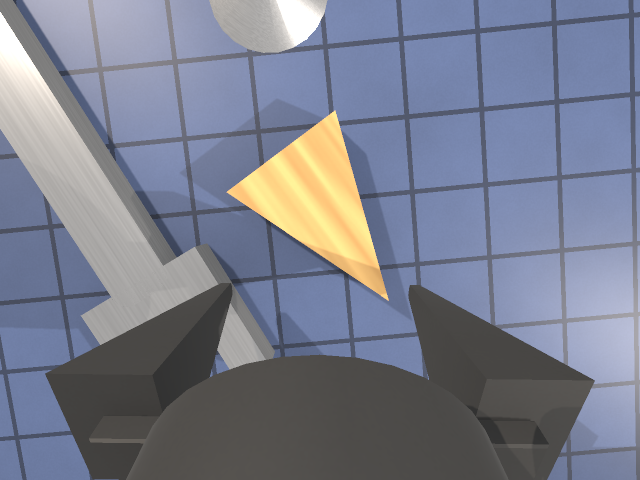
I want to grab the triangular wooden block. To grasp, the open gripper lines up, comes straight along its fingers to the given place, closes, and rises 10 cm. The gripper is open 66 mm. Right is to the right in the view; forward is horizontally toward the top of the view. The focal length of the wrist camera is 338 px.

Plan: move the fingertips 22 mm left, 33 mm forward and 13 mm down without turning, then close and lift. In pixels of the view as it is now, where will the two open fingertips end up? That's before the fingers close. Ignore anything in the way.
(182, 201) and (346, 203)

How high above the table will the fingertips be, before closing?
9 mm

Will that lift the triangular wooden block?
No
